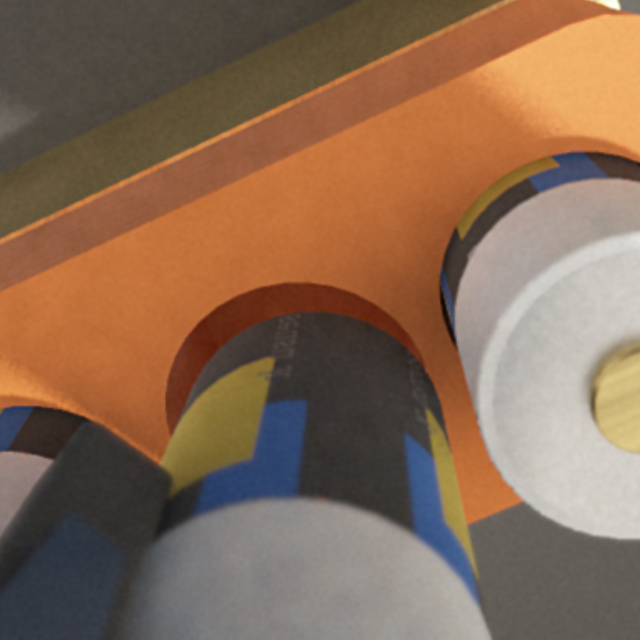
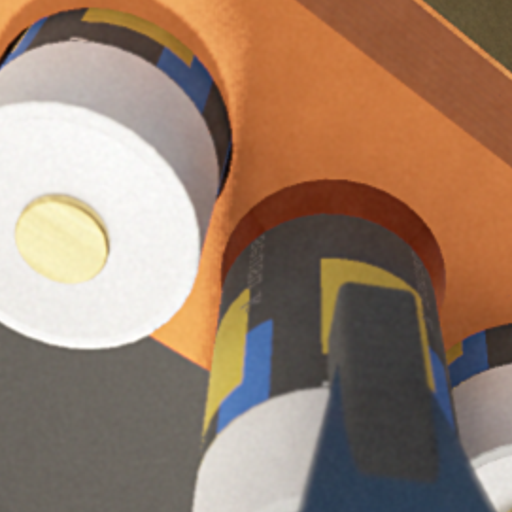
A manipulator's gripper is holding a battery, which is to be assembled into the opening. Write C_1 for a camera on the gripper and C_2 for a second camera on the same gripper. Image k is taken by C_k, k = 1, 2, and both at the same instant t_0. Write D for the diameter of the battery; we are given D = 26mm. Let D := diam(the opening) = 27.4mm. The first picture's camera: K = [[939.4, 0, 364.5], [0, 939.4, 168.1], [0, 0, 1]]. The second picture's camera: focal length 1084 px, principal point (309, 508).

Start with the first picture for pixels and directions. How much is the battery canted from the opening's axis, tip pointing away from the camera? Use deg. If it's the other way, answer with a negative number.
+4
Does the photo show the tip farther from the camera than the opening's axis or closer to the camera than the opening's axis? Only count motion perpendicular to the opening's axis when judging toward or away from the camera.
Farther
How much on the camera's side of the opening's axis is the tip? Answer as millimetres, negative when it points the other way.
-1.2
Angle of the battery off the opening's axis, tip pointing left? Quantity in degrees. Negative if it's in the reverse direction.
-1
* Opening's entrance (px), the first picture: (299, 407)
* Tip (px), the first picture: (314, 435)
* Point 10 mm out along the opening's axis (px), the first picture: (294, 461)
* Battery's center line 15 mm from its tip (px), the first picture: (306, 516)
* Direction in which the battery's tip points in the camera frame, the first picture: [-0.01, -0.18, 0.98]
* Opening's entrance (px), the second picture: (332, 284)
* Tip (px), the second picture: (327, 313)
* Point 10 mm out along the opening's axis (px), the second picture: (328, 331)
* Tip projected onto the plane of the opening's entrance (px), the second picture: (328, 299)
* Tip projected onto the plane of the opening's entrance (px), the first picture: (315, 419)
